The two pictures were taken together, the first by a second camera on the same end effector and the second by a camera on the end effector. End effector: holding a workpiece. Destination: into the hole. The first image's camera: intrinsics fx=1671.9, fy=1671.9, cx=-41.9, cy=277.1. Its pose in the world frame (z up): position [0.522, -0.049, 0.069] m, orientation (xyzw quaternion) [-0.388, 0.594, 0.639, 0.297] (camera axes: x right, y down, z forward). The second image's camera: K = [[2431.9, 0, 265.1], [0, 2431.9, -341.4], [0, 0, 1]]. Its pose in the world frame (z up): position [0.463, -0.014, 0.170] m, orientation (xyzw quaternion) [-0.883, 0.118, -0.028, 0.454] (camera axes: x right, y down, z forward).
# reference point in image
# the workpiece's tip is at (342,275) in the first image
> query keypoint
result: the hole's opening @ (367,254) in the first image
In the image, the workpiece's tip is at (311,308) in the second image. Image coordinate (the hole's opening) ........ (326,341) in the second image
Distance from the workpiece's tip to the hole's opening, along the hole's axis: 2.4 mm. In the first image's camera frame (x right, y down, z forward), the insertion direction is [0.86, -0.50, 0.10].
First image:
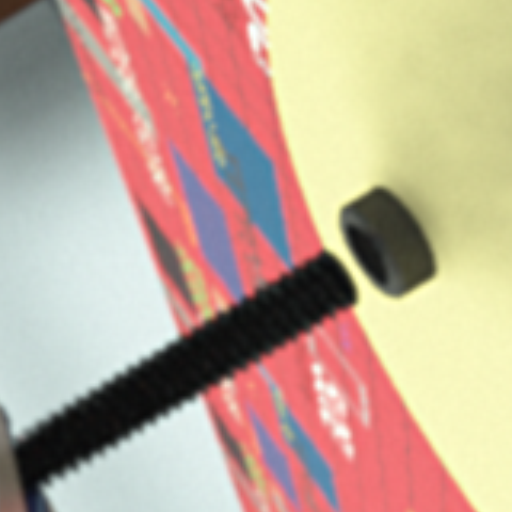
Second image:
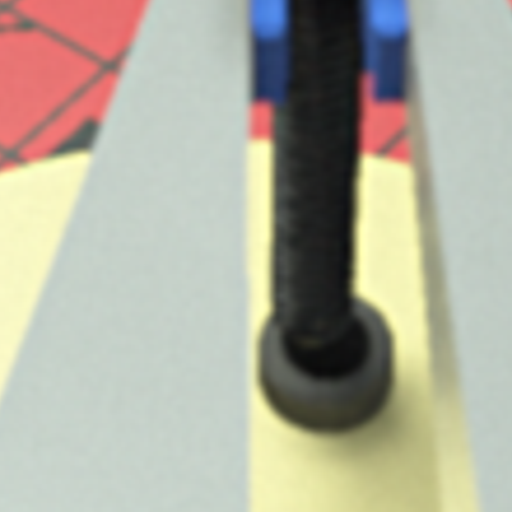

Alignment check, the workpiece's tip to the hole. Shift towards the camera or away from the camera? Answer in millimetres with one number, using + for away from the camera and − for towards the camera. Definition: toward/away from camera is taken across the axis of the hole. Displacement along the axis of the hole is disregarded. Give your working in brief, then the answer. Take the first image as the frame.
The first image: leading end at (342,275), hole at (367,254)
The second image: leading end at (311,308), hole at (326,341)
Let g be the gap along the axis, d the offset away from the first image's camera, and s the offset downward in the first image
s ≈ 0.5 mm
In the first image it looks 2.7 mm out along the axis: 0.95 g + 0.31 d = 2.7
In the second image it looks 2.1 mm out along the axis: 0.56 g + 0.71 d - 0.43 s = 2.1
Solving: g = 2.4 mm, d = 1.4 mm
So: -1.4
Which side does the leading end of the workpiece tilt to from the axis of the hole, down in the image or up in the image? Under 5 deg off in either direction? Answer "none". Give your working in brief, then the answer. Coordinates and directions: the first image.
Leading end at (342,275)
30 mm back along its center line: (43,453)
If it were straight, that would be at (43,453)
The difference has a component of 0.0 px up in the image
At about 11.96 px/mm, that's 0.0 / 11.96 = 0.0 mm
Its rear end leans asin(0.0 / 30) = 0° that way
So: none
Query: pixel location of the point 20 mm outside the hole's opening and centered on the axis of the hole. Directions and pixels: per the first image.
(168,373)
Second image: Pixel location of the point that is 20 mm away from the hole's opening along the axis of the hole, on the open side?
(333,153)
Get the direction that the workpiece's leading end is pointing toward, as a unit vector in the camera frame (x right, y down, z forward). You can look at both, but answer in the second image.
[0.00, 0.76, 0.64]
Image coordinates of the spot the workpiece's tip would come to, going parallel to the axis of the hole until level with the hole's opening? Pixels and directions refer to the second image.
(311,330)
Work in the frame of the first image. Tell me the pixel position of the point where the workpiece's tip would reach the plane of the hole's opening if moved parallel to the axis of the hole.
(365,261)
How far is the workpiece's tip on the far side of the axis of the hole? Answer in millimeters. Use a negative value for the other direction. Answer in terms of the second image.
0.9
